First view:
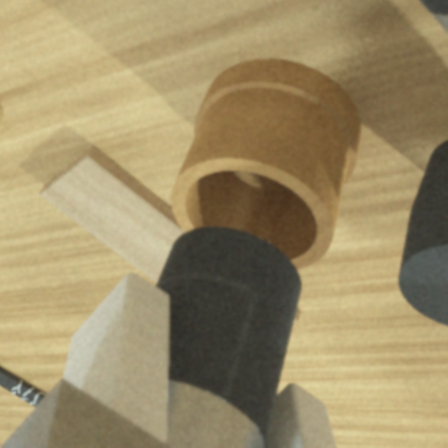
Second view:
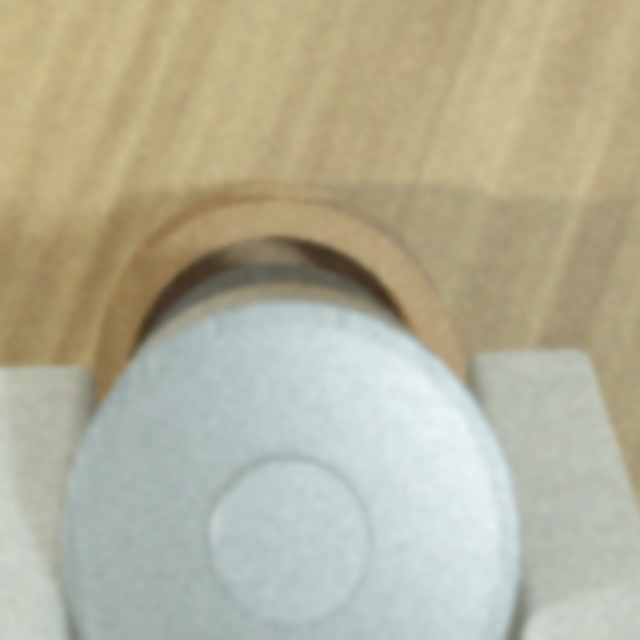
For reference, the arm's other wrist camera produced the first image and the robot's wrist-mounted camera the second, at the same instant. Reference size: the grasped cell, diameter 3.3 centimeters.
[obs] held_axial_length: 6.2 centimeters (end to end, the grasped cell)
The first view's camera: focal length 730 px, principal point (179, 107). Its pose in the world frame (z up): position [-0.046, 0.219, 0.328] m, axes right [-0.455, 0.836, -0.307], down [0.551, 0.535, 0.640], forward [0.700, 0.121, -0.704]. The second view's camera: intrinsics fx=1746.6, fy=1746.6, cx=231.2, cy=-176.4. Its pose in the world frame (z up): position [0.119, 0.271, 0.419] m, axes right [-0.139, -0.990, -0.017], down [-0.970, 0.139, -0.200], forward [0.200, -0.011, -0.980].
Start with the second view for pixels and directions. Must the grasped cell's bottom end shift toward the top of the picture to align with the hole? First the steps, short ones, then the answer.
Leading end at (279, 422), hole at (276, 392)
Gap along the axis ≈ 17.5 mm
Pushed straight in, it lands at (277, 402)
Its miss has a component of 9.9 px toward the bottom of the picture
Scale that way ≈ 9.03 px/mm
Offset = 9.9 / 9.03 = 1.1 mm
Answer: yes
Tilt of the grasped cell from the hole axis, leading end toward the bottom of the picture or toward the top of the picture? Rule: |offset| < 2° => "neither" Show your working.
Leading end at (279, 422)
50 mm back along its center line: (288, 510)
If it were straight, that would be at (285, 510)
The difference has a component of 0.0 px toward the bottom of the picture
At about 13.59 px/mm, that's 0.0 / 13.59 = 0.0 mm
Its tail end leans asin(0.0 / 50) = 0° that way
Answer: neither
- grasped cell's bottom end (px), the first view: (234, 271)
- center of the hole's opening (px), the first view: (249, 218)
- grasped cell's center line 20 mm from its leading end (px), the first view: (211, 342)
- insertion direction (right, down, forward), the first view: [0.31, -0.64, 0.70]
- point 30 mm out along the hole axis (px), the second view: (279, 428)
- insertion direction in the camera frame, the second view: [0.02, 0.20, 0.98]
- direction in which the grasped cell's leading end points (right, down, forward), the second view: [0.01, 0.20, 0.98]
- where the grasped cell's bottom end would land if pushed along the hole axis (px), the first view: (252, 217)
